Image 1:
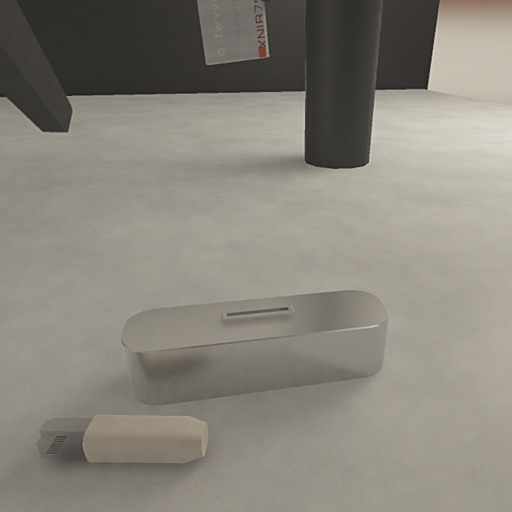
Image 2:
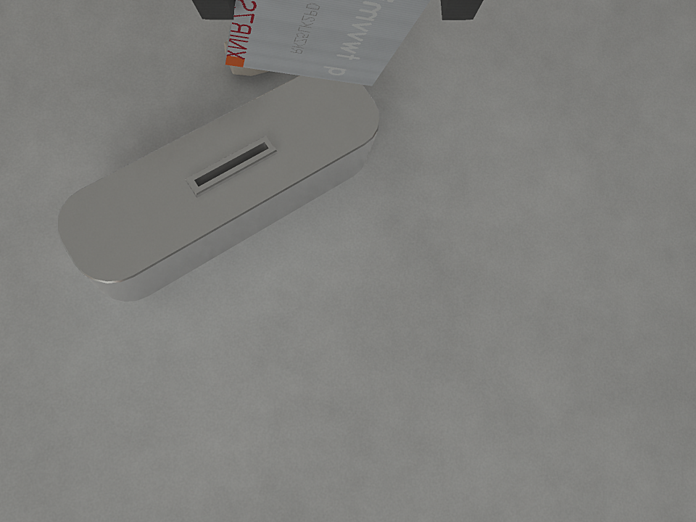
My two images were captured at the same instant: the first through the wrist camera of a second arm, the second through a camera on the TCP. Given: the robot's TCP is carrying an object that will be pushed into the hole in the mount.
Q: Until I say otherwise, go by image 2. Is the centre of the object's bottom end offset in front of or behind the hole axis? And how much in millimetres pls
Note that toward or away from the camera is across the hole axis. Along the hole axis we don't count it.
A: In front, 23 mm
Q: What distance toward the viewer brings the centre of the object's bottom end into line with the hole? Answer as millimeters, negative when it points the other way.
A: -23
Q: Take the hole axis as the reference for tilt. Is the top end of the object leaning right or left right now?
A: Right
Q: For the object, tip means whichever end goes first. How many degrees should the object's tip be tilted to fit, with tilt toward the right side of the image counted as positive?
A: 7°
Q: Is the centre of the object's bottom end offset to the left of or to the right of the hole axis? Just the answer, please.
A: Right
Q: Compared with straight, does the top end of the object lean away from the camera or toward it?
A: toward
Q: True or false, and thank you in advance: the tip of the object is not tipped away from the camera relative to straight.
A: False
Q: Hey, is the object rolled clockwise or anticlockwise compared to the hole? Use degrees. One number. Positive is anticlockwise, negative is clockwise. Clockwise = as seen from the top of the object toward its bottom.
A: -34
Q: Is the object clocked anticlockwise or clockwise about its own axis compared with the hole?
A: Clockwise
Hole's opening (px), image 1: (258, 311)
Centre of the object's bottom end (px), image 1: (237, 61)
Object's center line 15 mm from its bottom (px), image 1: (231, 10)
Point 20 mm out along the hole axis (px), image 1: (256, 265)
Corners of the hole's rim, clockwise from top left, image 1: (226, 313), (287, 307), (288, 310), (227, 316)
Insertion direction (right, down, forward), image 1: [-0.02, 0.86, 0.52]
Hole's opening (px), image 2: (232, 163)
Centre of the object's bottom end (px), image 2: (300, 70)
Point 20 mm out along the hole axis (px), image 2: (228, 132)
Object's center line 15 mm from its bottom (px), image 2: (321, 19)
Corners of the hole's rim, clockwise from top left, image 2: (194, 180), (264, 142), (268, 148), (198, 186)
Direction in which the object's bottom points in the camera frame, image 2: [-0.27, 0.18, 0.95]
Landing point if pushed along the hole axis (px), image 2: (282, 236)
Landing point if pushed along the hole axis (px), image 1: (248, 281)
